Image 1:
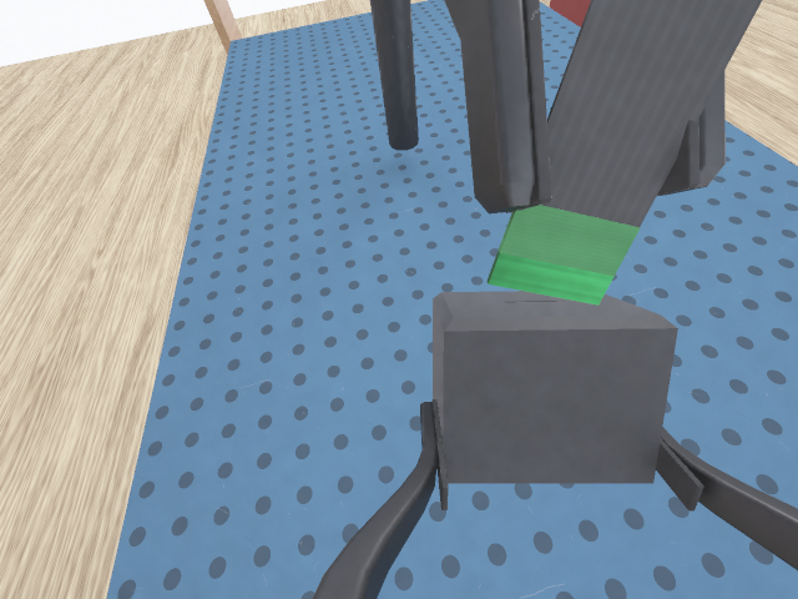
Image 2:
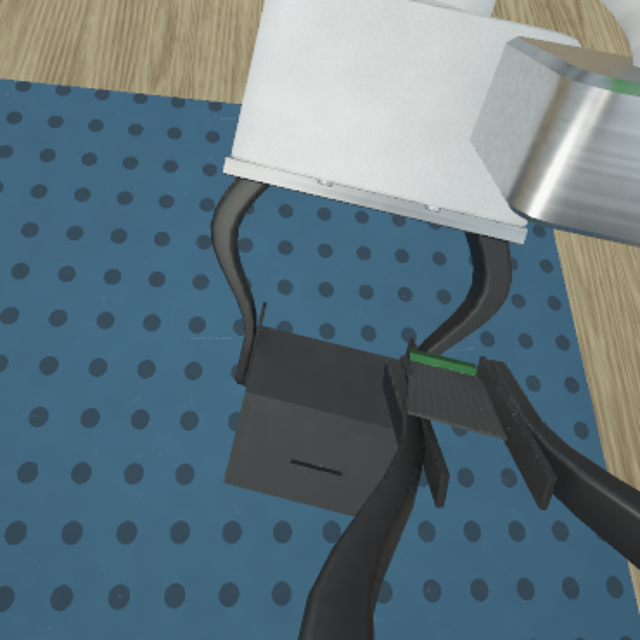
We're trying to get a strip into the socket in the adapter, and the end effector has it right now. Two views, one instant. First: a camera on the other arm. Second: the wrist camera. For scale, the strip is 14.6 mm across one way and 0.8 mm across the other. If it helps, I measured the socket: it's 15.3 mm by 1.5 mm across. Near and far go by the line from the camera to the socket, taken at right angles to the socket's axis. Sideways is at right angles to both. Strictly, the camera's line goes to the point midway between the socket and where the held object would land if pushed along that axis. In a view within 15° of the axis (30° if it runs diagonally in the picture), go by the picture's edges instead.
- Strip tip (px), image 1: (543, 293)
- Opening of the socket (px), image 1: (534, 301)
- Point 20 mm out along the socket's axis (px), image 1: (538, 225)
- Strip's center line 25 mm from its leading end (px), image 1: (653, 52)
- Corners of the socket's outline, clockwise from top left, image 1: (504, 300), (561, 300), (563, 301), (506, 302)
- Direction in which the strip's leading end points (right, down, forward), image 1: [-0.22, 0.87, 0.44]
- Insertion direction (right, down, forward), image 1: [0.02, 0.98, 0.22]
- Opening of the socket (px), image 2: (316, 468)
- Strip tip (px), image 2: (441, 357)
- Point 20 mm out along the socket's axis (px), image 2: (315, 528)
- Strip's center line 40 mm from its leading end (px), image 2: (455, 422)
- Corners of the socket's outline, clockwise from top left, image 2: (291, 459), (342, 472), (341, 476), (290, 463)
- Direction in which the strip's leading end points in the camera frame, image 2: [0.28, 0.01, 0.96]
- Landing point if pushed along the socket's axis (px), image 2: (430, 330)
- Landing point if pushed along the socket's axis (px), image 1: (536, 392)
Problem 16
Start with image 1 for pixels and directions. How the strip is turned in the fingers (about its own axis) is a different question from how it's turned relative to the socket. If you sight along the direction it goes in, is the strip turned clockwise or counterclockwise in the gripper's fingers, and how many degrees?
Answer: Clockwise, 9.4 degrees
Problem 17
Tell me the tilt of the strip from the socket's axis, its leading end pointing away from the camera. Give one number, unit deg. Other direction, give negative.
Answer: 8.0
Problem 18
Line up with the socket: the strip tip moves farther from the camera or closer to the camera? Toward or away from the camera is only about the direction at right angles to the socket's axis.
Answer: Farther
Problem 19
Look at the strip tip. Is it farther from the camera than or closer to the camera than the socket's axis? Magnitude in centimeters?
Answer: Closer, 5.43 cm
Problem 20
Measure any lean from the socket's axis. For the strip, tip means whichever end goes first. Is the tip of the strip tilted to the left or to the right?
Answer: The tip is tilted to the left.
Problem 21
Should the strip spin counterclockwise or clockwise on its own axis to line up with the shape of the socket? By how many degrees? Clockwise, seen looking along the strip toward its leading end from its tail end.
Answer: Clockwise, 5.7°
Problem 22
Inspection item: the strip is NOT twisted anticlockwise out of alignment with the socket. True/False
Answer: False
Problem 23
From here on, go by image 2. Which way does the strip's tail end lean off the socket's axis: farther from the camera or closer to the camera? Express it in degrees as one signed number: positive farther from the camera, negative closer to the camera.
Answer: -18.1
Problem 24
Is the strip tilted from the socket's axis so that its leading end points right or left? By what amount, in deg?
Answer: Right, 7.8°
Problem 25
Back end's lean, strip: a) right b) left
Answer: b
